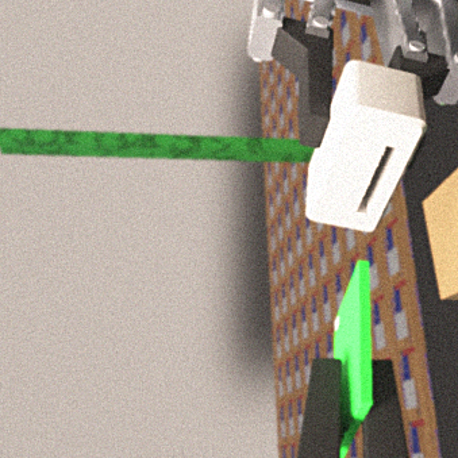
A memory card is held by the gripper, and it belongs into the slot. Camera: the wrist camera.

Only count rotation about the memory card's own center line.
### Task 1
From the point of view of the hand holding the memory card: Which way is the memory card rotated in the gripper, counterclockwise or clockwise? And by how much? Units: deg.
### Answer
clockwise, 12 deg

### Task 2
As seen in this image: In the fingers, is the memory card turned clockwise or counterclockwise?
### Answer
clockwise

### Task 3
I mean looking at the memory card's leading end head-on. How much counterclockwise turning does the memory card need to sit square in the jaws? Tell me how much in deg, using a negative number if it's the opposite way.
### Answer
-12

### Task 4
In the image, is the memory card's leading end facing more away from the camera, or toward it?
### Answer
away

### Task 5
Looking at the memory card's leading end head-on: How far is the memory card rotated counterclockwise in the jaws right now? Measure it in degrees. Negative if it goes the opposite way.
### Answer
+12
